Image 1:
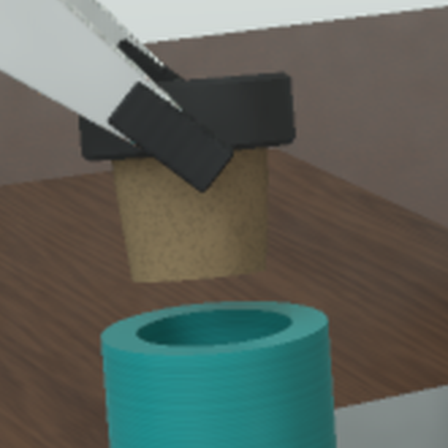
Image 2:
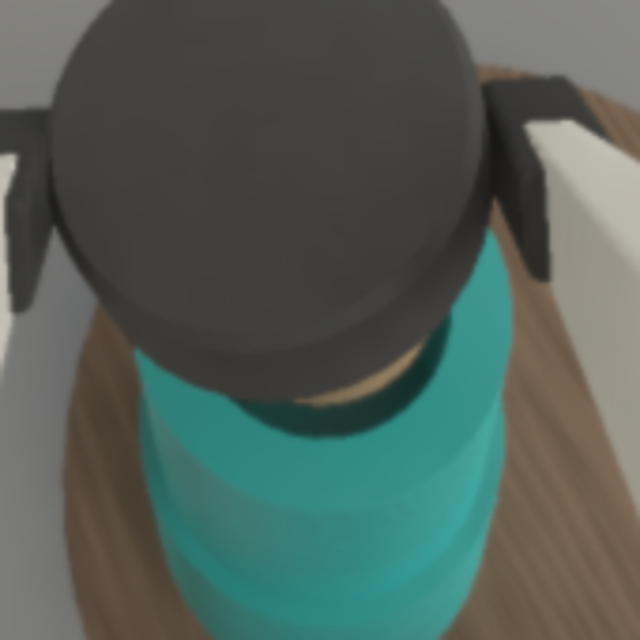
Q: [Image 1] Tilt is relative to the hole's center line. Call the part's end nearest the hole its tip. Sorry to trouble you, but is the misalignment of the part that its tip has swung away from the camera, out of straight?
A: No
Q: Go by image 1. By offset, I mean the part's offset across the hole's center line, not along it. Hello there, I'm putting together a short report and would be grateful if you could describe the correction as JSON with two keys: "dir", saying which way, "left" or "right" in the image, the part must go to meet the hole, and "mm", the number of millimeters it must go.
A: {"dir": "right", "mm": 1.8}
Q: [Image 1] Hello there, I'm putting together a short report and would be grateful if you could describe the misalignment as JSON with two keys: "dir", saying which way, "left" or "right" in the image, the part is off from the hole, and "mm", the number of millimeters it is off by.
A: {"dir": "left", "mm": 1.8}
